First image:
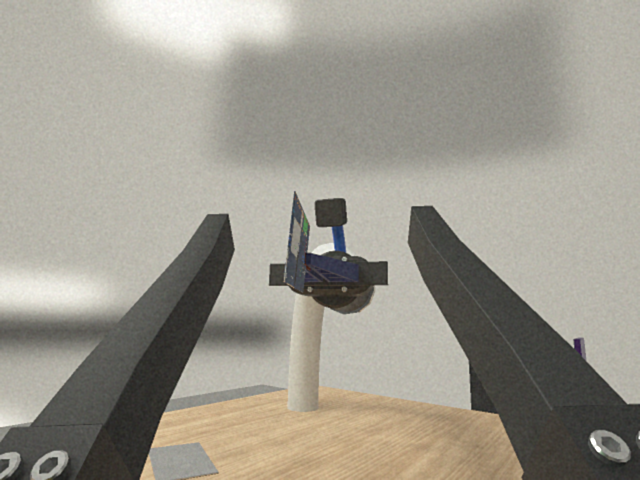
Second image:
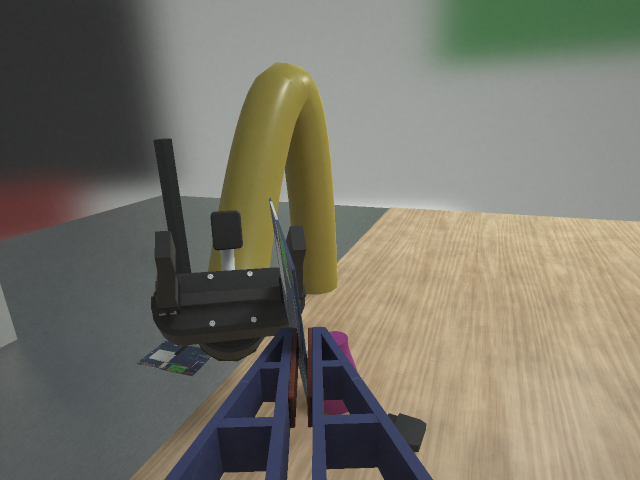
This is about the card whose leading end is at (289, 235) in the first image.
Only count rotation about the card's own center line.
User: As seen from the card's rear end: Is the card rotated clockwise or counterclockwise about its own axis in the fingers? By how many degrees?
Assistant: counterclockwise, 5°
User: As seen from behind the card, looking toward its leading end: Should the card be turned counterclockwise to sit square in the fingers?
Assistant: no
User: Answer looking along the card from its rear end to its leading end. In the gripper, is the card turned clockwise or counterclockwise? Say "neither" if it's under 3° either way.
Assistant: counterclockwise
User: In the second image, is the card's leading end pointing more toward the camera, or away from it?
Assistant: away
